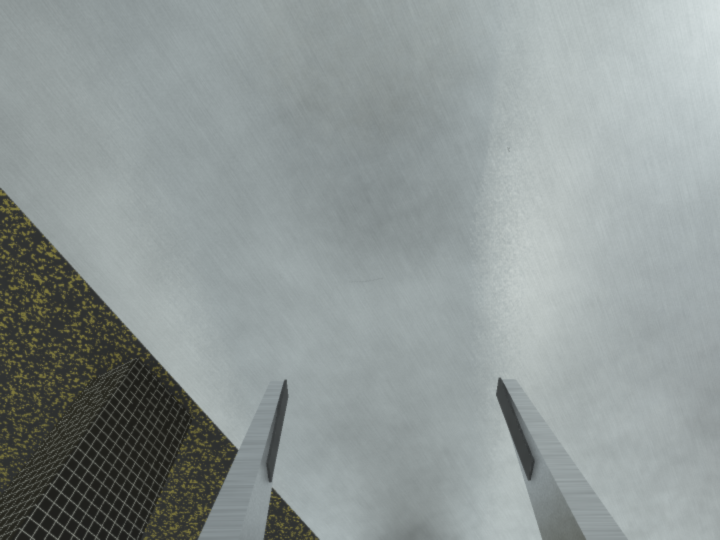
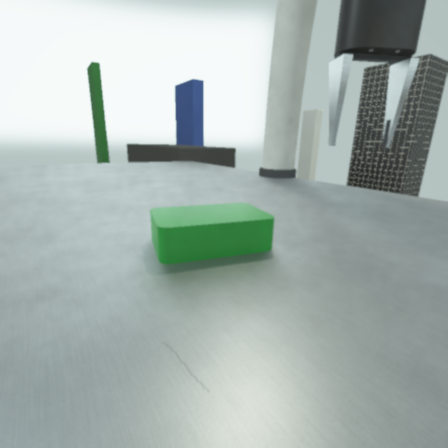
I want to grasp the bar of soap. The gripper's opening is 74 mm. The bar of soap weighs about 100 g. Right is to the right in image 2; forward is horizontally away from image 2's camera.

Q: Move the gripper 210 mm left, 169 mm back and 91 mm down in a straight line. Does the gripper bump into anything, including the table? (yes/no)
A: yes
